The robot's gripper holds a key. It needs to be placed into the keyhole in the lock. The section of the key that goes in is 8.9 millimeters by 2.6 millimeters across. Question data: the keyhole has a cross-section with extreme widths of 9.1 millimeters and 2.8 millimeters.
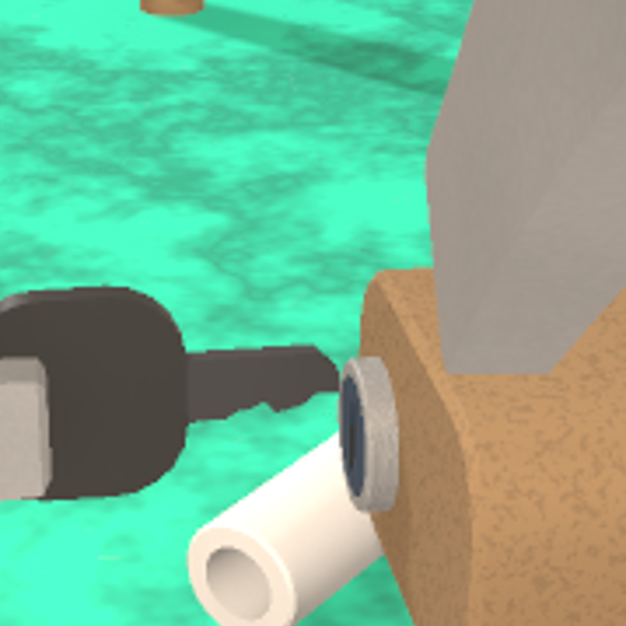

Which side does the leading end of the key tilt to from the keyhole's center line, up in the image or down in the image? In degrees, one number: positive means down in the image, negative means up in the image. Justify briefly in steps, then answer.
Leading end at [337, 378]
30 mm back along its center line: [99, 393]
If it were straight, that would be at [99, 393]
The difference has a component of 0.0 px up in the image
At about 8.0 px/mm, that's 0.0 / 8.0 = 0.0 mm
Its tail end leans asin(0.0 / 30) = 0° that way
Final answer: 0
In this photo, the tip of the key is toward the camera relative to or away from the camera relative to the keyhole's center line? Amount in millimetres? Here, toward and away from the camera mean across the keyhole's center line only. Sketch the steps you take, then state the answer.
Leading end at [337, 378], keyhole at [352, 435]
Gap along the axis ≈ 0.2 mm
Pushed straight in, it lands at [338, 378]
Its miss has a component of 9.8 px away from the camera
Scale that way ≈ 1.54 px/mm
Offset = 9.8 / 1.54 = 6.4 mm
Final answer: Away, 6.4 mm
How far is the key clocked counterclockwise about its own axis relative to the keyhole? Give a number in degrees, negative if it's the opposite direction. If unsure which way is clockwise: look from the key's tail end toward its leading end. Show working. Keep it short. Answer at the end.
Across its leading end, its midline runs from [337, 388] to [338, 369]
Matched to the keyhole, that would run from [337, 388] to [338, 369]
So it's rolled about 0°
Final answer: 0
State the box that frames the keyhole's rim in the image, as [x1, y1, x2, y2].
[349, 397, 356, 473]
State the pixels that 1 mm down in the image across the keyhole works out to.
8.2
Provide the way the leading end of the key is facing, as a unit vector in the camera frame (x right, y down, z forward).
[1.00, -0.06, 0.04]
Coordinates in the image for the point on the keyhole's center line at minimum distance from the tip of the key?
[351, 435]
